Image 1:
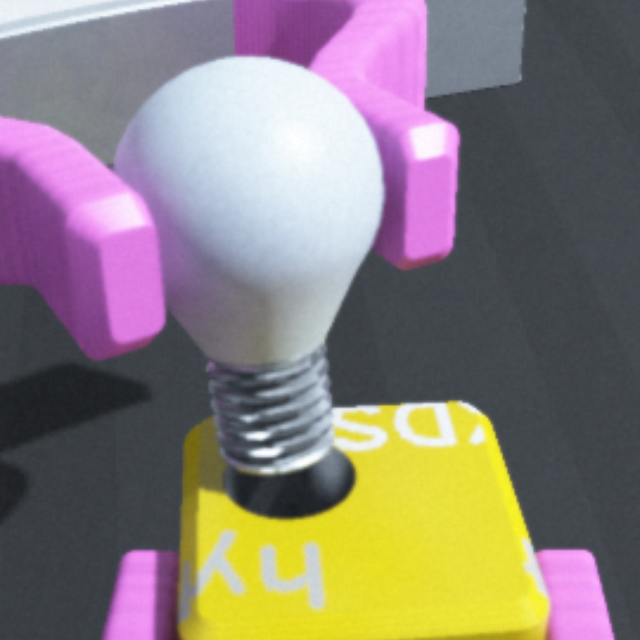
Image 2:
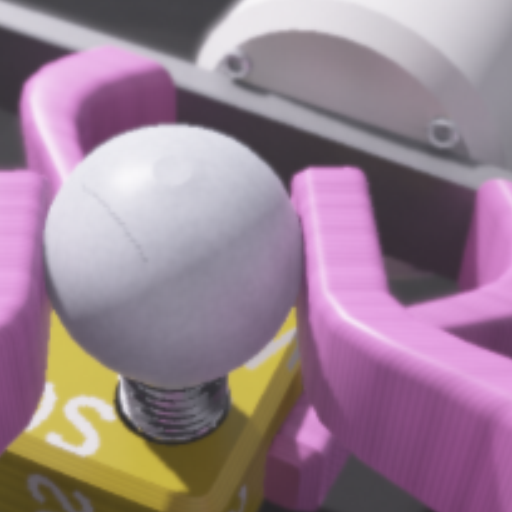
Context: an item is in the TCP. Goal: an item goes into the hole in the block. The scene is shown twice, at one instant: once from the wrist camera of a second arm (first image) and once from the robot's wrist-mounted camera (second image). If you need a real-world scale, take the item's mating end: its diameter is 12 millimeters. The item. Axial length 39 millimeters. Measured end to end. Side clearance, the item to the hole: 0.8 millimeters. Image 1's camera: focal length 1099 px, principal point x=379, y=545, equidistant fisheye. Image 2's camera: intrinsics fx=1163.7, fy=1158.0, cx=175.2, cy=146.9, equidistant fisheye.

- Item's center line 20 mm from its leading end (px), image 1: x=254, y=259

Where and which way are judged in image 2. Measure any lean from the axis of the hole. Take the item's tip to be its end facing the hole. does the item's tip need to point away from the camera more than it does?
no

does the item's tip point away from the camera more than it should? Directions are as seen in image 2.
yes
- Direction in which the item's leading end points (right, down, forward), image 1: [0.06, 0.82, 0.57]
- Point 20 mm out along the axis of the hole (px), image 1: x=281, y=302
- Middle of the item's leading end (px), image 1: x=277, y=447
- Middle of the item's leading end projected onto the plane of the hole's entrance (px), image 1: x=278, y=467
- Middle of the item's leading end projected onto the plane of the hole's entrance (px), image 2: x=174, y=411
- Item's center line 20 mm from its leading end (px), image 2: x=173, y=296
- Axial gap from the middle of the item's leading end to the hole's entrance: 2.5 mm
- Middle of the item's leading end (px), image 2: x=174, y=398
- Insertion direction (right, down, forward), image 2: [0.01, 0.77, 0.63]
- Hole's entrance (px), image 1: x=289, y=476

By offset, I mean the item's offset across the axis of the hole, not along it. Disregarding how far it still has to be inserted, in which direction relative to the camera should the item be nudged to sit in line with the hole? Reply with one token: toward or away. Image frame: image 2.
away

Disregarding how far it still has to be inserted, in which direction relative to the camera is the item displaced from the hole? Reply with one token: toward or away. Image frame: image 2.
toward
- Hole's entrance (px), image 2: x=172, y=398
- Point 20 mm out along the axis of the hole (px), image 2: x=170, y=277
